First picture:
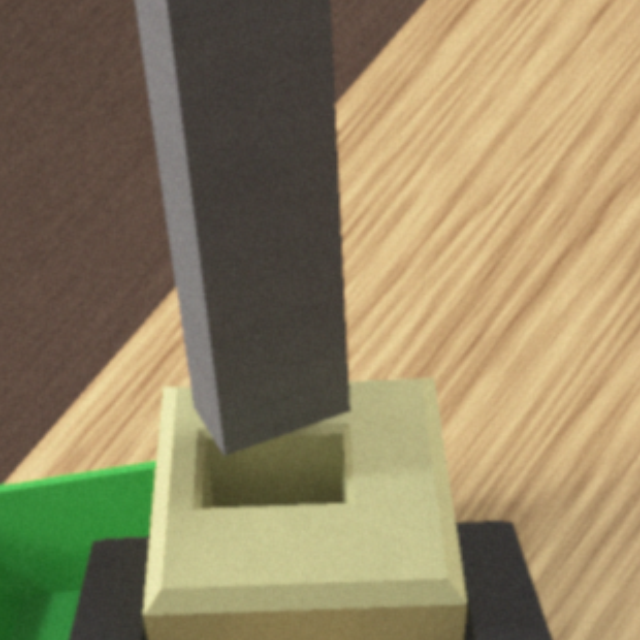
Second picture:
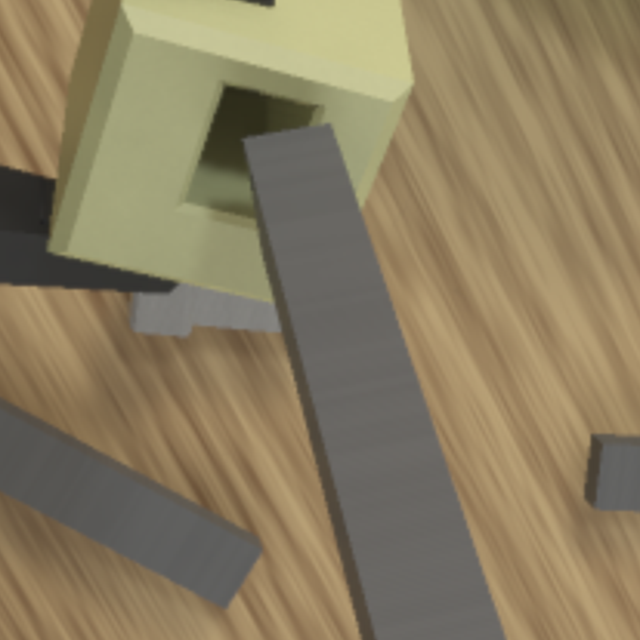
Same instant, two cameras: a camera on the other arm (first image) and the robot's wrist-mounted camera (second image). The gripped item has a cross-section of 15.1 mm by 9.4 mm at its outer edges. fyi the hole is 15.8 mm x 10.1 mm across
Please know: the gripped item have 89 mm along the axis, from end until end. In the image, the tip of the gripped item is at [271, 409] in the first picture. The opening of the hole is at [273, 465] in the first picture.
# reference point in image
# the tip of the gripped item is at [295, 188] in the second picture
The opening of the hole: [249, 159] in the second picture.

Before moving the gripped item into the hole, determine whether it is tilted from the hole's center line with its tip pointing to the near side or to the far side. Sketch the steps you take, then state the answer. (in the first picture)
If it were straight, the gripped item would be seen about 43° from end-on
It's seen about 50° from end-on
Its rear end leans 50 - 43 = 7° to the far side, so its tip points to the near side
Answer: Near side

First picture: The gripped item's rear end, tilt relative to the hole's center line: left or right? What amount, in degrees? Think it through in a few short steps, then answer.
Tip at [271, 409]
30 mm back along its center line: [248, 172]
If it were straight, that would be at [256, 194]
The difference has a component of 7.0 px left
At about 10.37 px/mm, that's 7.0 / 10.37 = 0.7 mm
Its rear end leans asin(0.7 / 30) = 1° that way, so its tip points right
Answer: Left, 1°

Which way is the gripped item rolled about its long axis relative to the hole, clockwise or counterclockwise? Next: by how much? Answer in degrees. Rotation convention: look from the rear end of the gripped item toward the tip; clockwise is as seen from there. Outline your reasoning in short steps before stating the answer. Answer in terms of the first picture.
Across its tip, its midline runs from [208, 430] to [331, 388]
Matched to the hole, that would run from [204, 412] to [338, 405]
So it's rolled about 24° counterclockwise
Answer: Counterclockwise, 24°

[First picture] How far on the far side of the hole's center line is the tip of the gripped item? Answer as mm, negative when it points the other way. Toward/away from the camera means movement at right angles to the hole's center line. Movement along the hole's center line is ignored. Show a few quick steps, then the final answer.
The first picture: tip at [271, 409], hole at [273, 465]
The second picture: tip at [295, 188], hole at [249, 159]
Let g be the gap along the axis, d the offset away from the first picture's camera, and s the offset to the right in the first picture
s ≈ 0.1 mm
In the first picture it looks 6.2 mm out along the axis: 0.65 g + 0.76 d = 6.2
In the second picture it looks 4.9 mm across the axis (right is positive): 0.96 d - 0.26 s = 4.9
Solving: g = 3.5 mm, d = 5.1 mm
Answer: 5.1
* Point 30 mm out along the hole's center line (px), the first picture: [259, 257]
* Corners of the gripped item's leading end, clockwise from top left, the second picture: [242, 138], [331, 122], [345, 236], [261, 252]
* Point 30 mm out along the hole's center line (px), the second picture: [253, 331]
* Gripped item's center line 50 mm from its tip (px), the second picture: [391, 512]
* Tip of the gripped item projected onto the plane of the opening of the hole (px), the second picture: [294, 170]
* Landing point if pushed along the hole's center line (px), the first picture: [272, 430]
